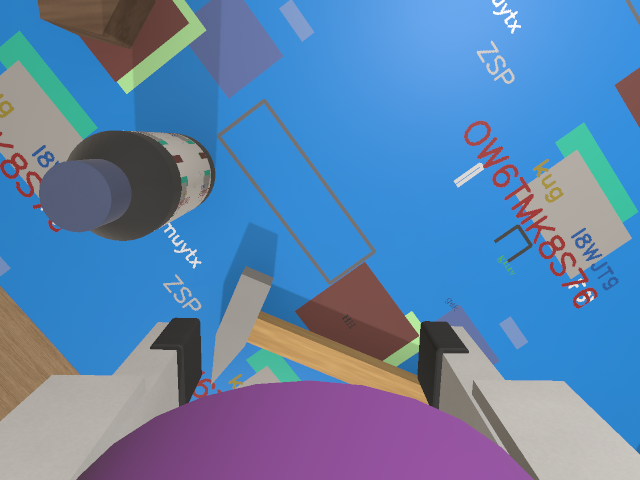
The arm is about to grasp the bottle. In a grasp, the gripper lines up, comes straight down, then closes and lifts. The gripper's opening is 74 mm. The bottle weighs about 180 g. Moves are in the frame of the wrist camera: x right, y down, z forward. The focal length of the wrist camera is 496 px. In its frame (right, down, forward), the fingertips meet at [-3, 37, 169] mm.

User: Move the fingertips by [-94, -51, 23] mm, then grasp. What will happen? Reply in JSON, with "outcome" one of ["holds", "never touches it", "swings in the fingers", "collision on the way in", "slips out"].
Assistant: {"outcome": "never touches it"}

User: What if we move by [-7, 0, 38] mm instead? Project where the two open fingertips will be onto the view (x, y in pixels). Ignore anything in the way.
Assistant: [206, 328] and [384, 330]

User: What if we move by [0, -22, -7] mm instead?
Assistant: [195, 284] and [423, 288]

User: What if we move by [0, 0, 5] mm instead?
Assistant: [204, 345] and [415, 347]

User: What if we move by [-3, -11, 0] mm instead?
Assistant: [192, 316] and [409, 319]

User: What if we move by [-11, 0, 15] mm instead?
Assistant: [180, 339] and [380, 341]

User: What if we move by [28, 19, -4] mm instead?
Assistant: [282, 409] and [504, 411]

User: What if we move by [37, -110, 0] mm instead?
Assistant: [310, 24] and [526, 29]
